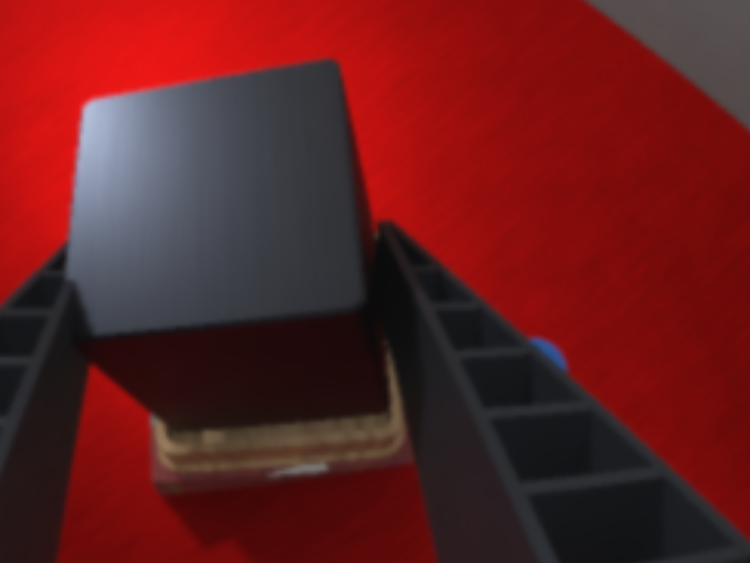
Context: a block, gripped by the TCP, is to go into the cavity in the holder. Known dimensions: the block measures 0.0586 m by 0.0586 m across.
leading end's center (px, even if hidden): (274, 321)
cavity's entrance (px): (271, 332)
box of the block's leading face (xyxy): [171, 215, 390, 431]
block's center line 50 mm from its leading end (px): (227, 232)
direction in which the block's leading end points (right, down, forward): [0.24, 0.50, 0.83]
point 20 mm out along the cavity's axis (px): (267, 302)
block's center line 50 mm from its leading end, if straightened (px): (261, 229)
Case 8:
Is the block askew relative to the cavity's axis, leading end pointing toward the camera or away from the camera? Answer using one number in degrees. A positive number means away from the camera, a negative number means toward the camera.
-1
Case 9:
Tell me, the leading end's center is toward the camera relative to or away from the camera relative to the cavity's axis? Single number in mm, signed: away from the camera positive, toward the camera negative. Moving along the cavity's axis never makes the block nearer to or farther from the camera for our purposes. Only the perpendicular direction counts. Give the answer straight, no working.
0.6
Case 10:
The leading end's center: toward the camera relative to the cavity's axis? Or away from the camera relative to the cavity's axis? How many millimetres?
away, 0.6 mm
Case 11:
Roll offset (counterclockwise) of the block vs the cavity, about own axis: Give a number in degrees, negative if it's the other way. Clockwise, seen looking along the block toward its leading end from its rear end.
-2
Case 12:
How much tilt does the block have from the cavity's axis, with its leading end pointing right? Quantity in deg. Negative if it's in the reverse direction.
9
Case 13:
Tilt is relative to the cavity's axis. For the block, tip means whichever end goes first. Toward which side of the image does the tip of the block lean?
Right
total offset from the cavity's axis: 1.3 mm
